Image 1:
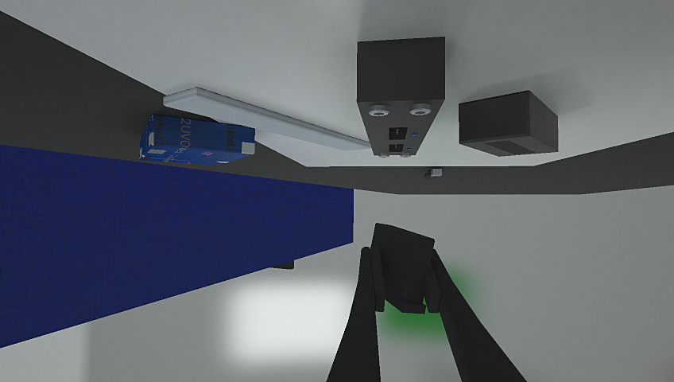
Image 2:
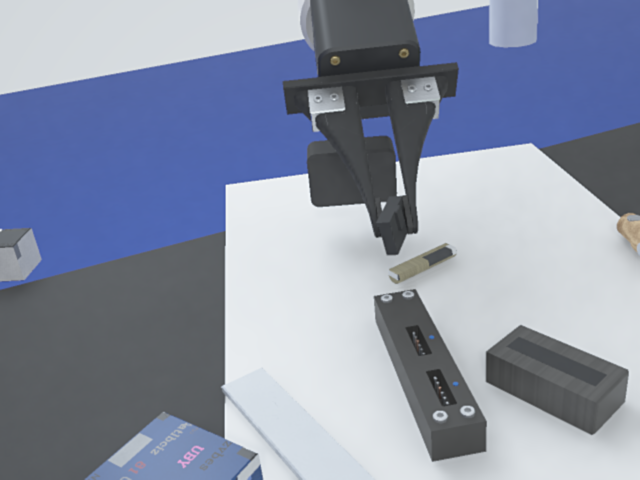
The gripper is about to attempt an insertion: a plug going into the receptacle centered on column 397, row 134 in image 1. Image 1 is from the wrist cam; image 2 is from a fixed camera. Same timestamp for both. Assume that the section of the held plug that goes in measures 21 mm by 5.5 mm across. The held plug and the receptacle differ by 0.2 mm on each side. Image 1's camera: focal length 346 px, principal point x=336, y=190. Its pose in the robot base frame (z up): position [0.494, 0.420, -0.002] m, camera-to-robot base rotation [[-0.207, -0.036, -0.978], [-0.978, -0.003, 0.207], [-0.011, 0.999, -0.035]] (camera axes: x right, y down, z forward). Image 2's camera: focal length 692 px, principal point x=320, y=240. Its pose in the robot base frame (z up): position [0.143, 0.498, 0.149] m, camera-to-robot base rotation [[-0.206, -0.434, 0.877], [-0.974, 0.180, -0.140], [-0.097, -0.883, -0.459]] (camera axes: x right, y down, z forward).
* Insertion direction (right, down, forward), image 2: [0.10, 0.88, 0.46]

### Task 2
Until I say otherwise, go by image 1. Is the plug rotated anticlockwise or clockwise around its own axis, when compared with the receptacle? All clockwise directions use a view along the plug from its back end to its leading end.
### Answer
Clockwise
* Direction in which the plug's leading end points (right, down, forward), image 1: [0.19, -0.98, 0.01]
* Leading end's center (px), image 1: x=402, y=229
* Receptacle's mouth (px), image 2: x=418, y=340
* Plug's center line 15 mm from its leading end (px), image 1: x=391, y=287
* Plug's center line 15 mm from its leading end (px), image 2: x=390, y=213

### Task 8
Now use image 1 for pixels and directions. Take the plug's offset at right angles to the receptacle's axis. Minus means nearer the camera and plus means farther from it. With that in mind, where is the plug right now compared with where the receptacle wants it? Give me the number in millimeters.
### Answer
-31 mm

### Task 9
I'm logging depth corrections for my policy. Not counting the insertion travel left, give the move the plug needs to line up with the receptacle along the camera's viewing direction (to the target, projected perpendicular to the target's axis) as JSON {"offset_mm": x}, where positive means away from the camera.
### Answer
{"offset_mm": 31}

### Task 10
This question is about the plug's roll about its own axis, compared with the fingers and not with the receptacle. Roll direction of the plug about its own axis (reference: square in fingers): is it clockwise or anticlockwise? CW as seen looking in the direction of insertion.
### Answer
Clockwise
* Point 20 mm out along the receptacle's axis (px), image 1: x=397, y=191
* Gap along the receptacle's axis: 31 mm
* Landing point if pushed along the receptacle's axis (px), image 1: x=402, y=110
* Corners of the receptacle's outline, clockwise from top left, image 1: x=388, y=127, x=407, y=127, x=404, y=139, x=388, y=139

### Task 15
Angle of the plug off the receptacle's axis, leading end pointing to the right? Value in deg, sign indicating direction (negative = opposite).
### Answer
10.6

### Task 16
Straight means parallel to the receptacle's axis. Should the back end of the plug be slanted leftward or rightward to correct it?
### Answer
It should be slanted rightward.
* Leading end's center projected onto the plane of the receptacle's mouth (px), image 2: x=401, y=301
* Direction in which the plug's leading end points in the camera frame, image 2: [0.28, 0.84, 0.47]
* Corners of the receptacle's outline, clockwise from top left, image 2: x=404, y=327, x=418, y=324, x=432, y=353, x=418, y=356
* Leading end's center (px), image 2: x=398, y=242
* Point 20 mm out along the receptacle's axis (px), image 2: x=416, y=300
